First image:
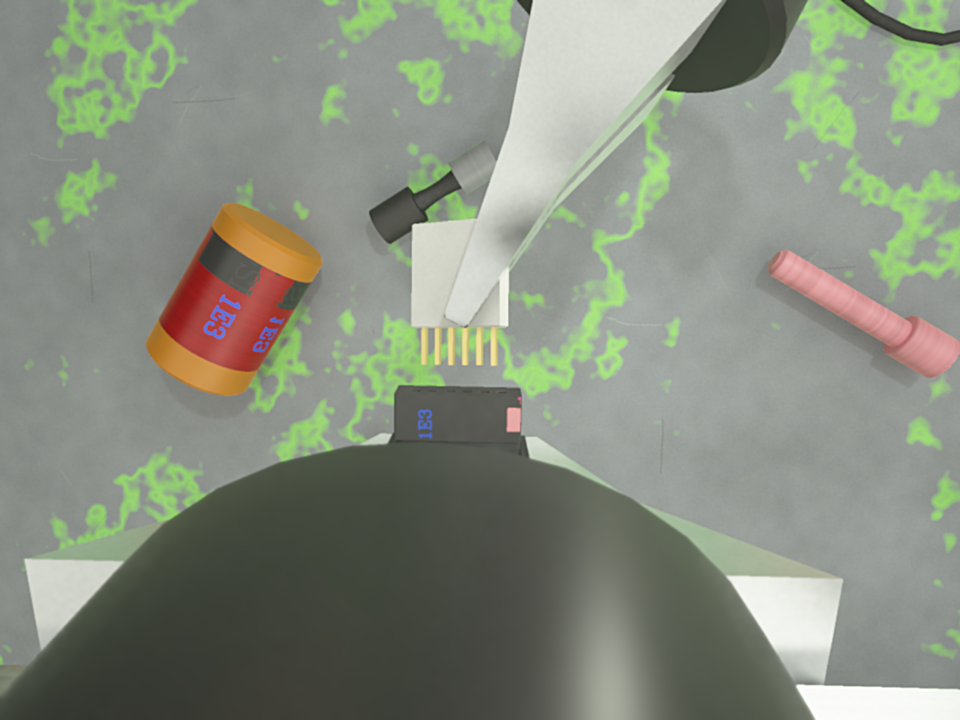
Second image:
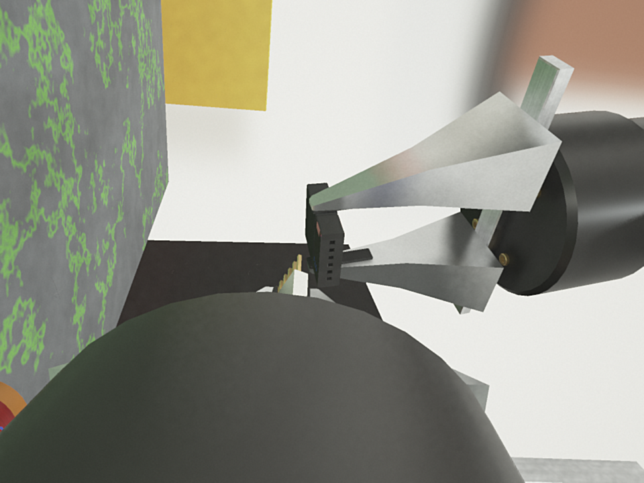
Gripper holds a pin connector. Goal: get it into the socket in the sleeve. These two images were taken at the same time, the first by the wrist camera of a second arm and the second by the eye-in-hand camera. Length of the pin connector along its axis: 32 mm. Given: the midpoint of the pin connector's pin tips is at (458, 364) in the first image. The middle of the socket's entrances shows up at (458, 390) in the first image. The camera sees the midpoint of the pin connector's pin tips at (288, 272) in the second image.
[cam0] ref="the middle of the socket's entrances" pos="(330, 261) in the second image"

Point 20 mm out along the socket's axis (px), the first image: (459, 292)
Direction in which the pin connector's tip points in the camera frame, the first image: [-0.01, 1.00, 0.00]
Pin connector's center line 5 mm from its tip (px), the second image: (287, 283)
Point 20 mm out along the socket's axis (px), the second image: (343, 307)
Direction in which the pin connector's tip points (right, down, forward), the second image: [0.01, -0.68, 0.73]
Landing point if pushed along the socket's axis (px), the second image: (287, 267)
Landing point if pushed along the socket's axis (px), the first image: (458, 374)
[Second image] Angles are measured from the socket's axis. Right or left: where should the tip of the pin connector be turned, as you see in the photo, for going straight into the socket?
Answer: left
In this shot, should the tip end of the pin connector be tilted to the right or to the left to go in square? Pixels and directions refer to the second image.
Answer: It should be tilted to the left.
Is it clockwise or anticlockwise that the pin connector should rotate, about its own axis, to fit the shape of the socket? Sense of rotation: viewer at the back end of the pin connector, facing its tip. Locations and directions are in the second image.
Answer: Anticlockwise
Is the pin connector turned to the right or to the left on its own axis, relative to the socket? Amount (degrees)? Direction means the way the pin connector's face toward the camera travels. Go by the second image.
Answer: Right, 25 deg
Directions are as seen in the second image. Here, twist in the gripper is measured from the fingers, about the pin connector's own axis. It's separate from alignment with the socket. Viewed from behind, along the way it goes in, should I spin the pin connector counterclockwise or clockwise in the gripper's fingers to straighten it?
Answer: counterclockwise
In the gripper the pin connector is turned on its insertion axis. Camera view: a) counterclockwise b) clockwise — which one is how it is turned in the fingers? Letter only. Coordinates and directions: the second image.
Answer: b
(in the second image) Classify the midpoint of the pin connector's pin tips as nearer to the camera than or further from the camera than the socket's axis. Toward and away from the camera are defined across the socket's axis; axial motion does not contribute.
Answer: Nearer
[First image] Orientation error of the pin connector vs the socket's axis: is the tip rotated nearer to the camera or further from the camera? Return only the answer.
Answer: Nearer
